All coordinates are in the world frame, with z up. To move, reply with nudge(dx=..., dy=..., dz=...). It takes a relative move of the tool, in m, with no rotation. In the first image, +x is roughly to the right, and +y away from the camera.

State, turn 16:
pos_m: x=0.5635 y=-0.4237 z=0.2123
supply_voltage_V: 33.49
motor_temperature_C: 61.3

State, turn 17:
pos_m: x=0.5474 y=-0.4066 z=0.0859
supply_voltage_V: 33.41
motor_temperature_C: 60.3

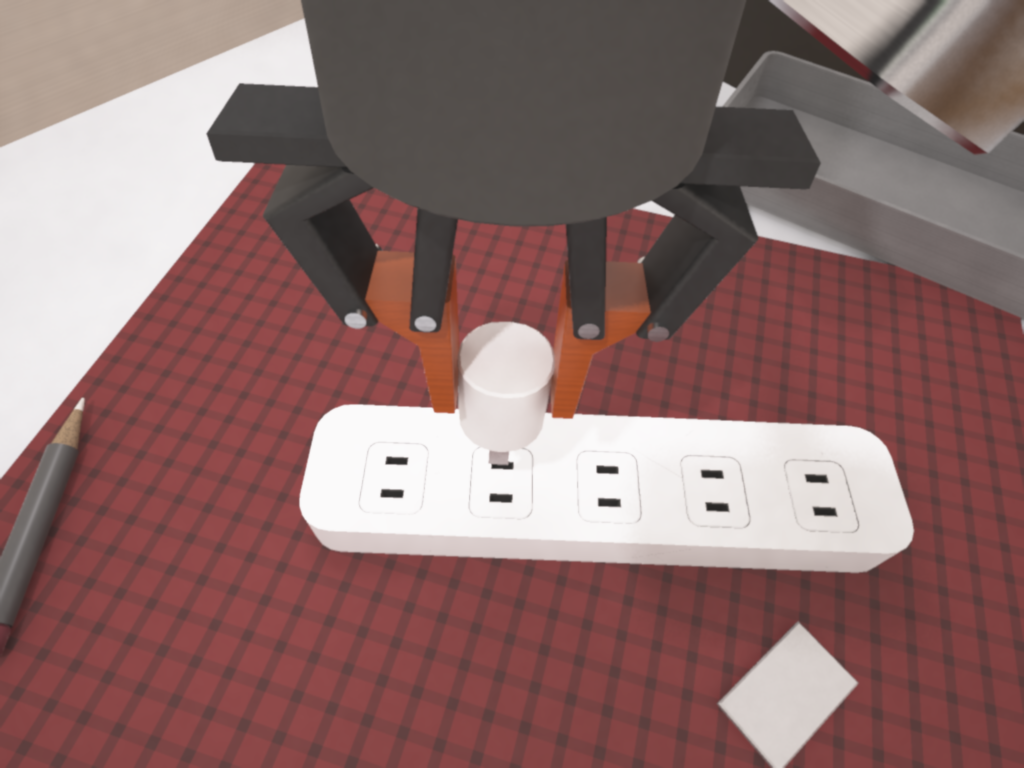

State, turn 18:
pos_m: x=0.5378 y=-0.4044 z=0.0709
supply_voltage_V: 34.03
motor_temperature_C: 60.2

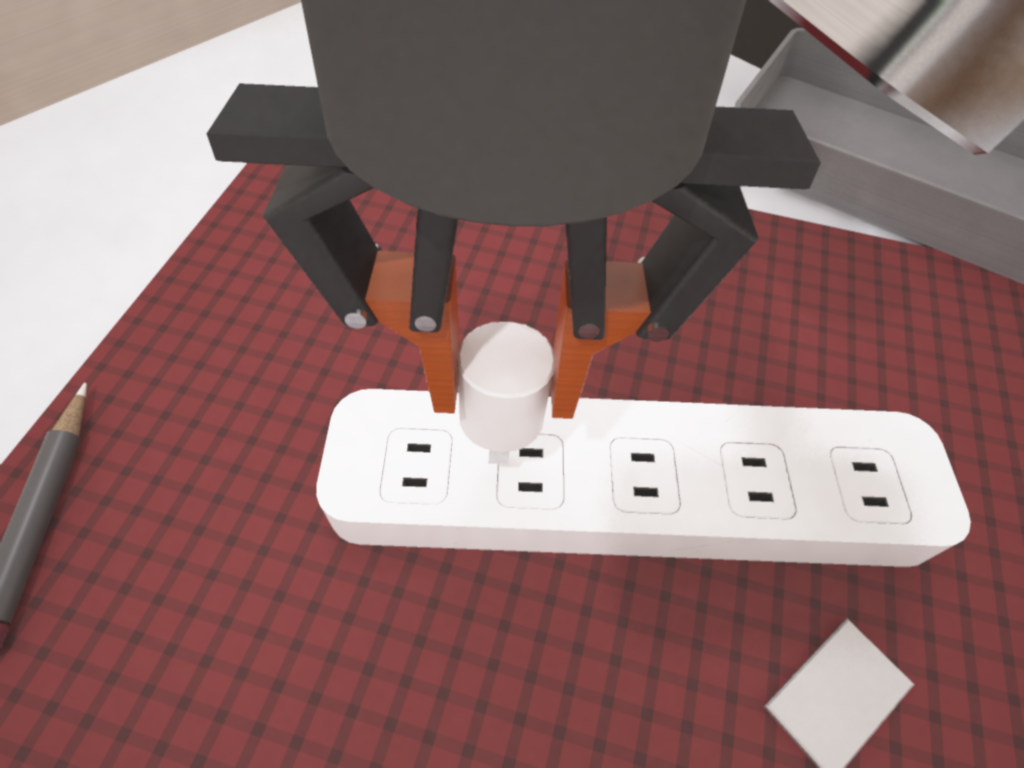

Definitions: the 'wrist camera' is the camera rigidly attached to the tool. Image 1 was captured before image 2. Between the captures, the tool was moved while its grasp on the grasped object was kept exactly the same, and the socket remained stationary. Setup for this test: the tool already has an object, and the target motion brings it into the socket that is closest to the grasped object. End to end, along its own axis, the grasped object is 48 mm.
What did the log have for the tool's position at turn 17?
x=0.5474 y=-0.4066 z=0.0859
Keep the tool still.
nudge(dx=0.0000, dy=0.0000, dz=0.0000)
